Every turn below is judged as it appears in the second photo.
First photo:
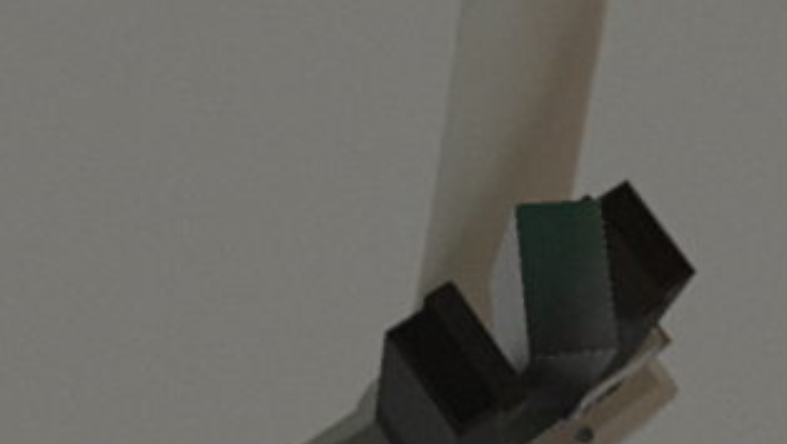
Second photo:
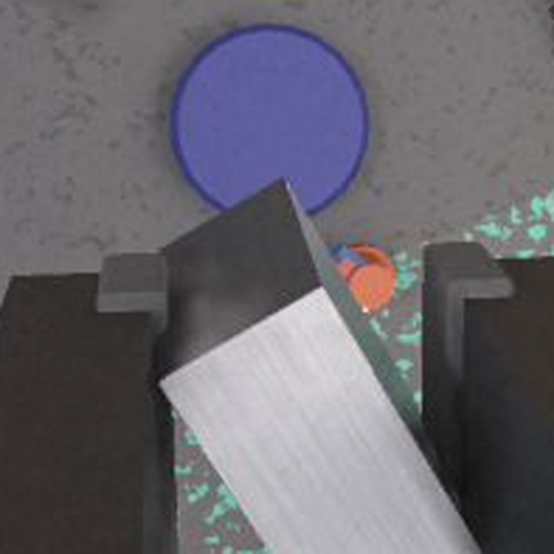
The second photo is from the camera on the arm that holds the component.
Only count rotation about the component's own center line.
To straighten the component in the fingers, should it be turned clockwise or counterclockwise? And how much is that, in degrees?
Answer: 29.2° clockwise
